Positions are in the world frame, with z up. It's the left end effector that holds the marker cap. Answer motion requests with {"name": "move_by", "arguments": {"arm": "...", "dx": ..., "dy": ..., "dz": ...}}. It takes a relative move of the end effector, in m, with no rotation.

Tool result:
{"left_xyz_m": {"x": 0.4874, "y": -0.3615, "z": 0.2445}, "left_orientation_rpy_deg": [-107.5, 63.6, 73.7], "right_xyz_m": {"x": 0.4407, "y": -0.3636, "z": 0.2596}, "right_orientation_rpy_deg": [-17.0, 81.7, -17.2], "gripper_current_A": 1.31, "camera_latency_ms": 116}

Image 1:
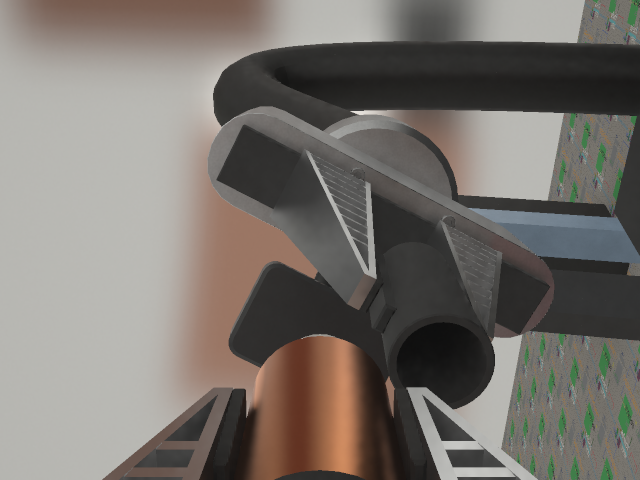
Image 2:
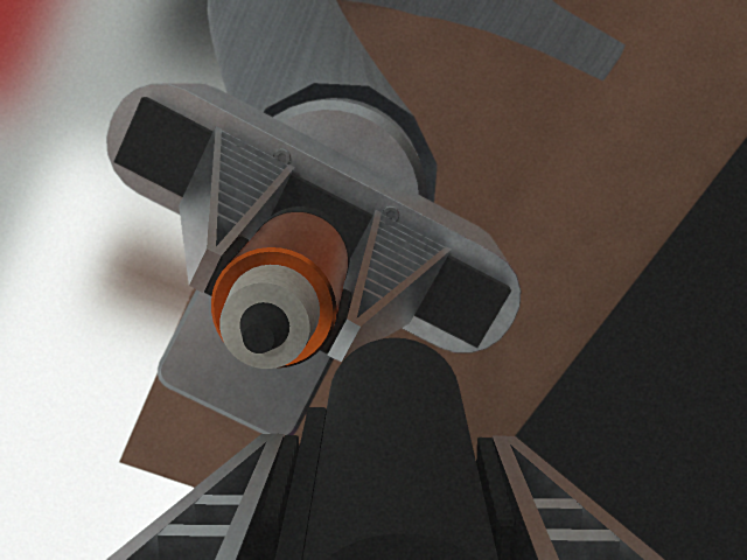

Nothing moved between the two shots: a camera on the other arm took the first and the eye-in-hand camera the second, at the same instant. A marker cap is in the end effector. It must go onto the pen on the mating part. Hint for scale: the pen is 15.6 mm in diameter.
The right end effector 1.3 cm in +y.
{"name": "move_by", "arguments": {"arm": "right", "dx": 0.0000, "dy": 0.0130, "dz": 0.0000}}
